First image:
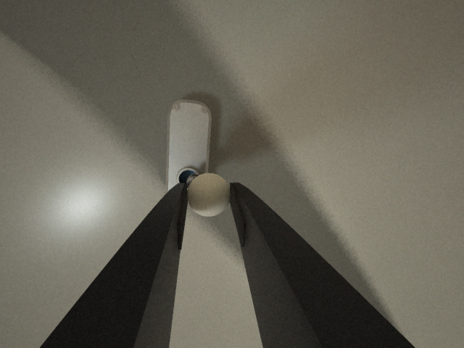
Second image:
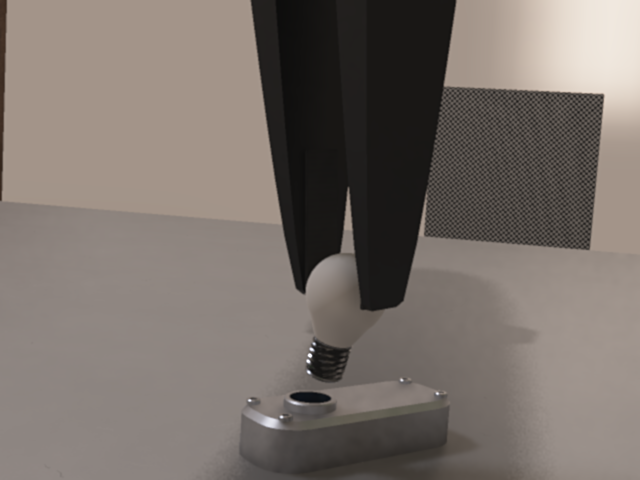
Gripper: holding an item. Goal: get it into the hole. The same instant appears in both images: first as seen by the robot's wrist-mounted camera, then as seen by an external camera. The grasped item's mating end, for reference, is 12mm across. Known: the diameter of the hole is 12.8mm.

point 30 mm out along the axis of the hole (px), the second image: (316, 299)
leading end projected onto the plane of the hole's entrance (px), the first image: (195, 178)

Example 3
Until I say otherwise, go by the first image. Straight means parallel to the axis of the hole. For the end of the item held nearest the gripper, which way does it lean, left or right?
right
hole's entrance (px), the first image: (188, 179)
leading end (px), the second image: (323, 373)
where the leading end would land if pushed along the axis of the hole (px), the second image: (321, 401)
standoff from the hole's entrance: 8.6 mm
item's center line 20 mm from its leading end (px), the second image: (341, 313)
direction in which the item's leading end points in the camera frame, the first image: [-0.41, -0.24, 0.88]
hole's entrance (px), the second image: (310, 397)

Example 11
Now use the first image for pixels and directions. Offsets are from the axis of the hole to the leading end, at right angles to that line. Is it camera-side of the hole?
Yes.

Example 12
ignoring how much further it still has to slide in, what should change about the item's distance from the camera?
make it farther
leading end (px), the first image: (195, 182)
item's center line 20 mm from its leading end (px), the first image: (205, 191)

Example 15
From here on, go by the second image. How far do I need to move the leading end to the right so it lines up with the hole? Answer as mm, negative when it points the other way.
-3.5

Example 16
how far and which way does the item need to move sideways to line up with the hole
3.5 mm left
